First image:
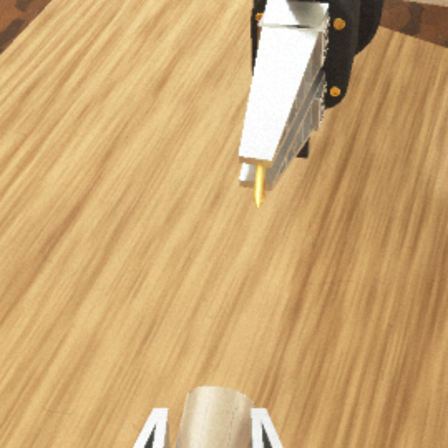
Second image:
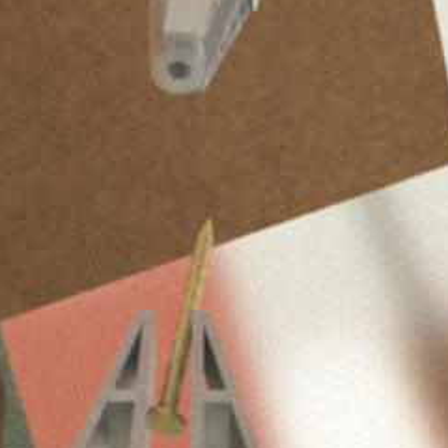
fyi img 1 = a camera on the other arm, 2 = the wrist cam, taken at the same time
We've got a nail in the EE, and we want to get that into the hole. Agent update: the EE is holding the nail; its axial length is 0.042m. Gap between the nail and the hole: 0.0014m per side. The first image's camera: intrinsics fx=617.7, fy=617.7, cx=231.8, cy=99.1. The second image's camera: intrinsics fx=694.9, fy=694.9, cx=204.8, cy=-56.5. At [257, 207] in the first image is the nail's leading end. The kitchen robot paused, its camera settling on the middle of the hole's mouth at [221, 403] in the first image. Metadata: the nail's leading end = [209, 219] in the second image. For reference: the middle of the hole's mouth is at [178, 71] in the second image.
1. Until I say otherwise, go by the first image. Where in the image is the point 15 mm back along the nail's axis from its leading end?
[259, 182]
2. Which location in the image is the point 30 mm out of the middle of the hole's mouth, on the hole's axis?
[240, 293]
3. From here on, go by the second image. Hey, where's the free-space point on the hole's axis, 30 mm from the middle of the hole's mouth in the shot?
[183, 141]
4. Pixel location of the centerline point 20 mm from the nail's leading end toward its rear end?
[190, 303]
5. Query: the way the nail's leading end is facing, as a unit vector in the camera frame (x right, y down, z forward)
[0.19, -0.51, 0.84]
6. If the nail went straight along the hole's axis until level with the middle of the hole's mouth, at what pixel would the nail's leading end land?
[193, 67]
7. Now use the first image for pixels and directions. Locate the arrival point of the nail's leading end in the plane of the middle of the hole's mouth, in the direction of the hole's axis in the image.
[226, 394]
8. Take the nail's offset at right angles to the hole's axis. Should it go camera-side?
No.
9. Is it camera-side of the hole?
Yes.
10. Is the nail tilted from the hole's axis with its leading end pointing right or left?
Right
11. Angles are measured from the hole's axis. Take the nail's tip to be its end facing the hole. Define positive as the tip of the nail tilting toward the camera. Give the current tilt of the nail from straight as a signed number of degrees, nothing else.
16
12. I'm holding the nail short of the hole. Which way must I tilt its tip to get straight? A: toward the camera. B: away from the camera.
B
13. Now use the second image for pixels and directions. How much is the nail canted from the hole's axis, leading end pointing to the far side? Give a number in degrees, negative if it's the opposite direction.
-4
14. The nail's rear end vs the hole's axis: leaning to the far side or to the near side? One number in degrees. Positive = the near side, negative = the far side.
-4
